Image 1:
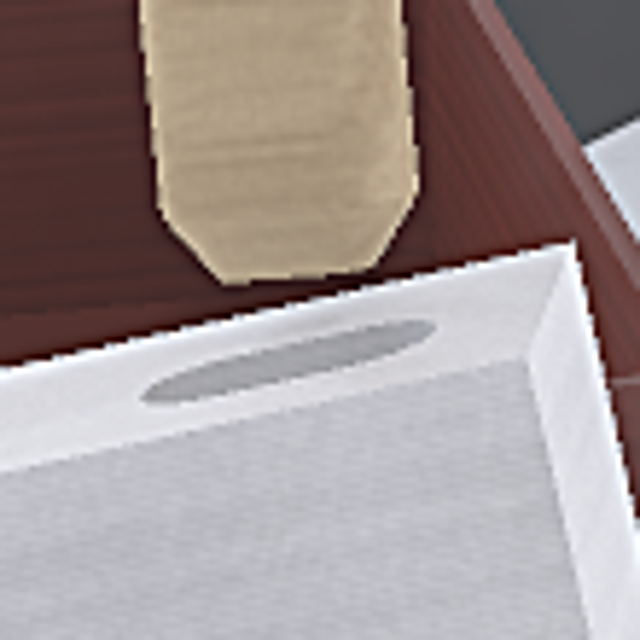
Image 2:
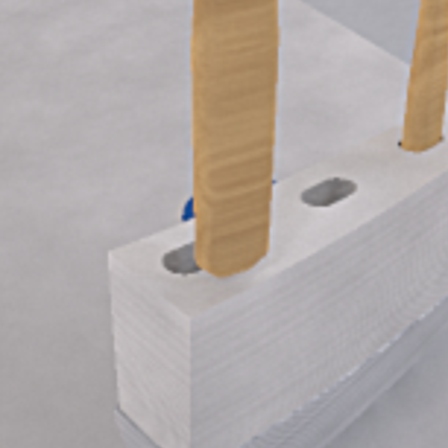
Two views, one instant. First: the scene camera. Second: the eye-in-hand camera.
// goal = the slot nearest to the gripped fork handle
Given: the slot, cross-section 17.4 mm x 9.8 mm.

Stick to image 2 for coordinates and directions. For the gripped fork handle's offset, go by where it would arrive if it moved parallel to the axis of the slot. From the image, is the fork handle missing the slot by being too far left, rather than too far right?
No
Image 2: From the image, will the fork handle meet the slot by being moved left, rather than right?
Yes
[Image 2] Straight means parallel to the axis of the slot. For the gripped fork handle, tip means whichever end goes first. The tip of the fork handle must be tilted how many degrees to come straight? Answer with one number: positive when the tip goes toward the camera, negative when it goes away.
+9.1°
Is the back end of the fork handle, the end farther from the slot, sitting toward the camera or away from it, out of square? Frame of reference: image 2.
Toward the camera
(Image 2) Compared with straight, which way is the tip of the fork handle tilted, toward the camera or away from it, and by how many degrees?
Away from the camera, 9.1°
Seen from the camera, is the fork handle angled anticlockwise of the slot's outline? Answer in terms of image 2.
No
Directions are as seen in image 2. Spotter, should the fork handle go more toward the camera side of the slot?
No
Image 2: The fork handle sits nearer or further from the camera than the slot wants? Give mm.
Nearer, 8.0 mm.
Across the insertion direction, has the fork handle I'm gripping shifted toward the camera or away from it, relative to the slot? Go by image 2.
It has shifted toward the camera.
